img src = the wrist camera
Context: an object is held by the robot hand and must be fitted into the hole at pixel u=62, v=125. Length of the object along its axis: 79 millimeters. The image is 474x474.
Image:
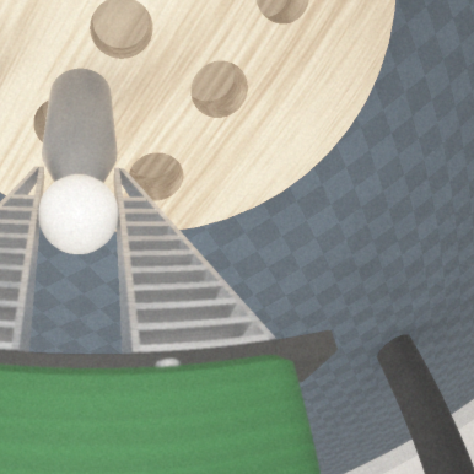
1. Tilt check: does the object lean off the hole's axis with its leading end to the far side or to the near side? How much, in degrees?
Near side, 11 deg
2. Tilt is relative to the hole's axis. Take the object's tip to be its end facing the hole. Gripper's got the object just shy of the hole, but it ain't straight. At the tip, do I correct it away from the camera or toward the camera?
Away
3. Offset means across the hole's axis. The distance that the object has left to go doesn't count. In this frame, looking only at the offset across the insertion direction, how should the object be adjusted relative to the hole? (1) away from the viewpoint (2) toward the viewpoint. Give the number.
1
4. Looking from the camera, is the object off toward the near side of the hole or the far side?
Near side
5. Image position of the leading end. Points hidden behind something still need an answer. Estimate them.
[80, 95]
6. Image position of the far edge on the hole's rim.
[54, 150]
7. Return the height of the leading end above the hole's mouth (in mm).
5.1 mm
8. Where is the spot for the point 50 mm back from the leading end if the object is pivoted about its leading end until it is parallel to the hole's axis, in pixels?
[66, 145]
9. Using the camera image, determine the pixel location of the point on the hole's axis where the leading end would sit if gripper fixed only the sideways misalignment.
[60, 129]
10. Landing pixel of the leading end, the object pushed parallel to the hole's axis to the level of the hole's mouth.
[81, 91]
